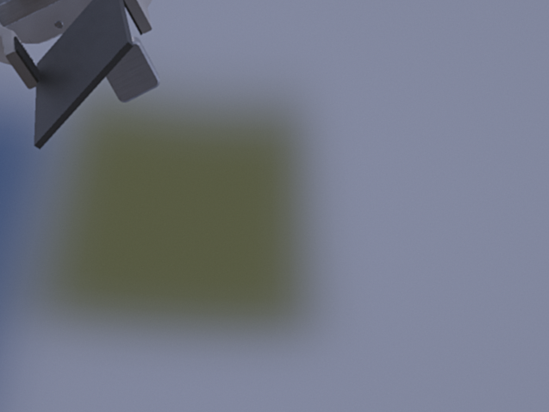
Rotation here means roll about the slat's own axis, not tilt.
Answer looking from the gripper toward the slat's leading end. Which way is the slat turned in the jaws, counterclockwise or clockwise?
Clockwise

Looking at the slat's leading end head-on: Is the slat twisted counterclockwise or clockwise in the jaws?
Counterclockwise

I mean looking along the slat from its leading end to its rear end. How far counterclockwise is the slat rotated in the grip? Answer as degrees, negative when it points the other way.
23
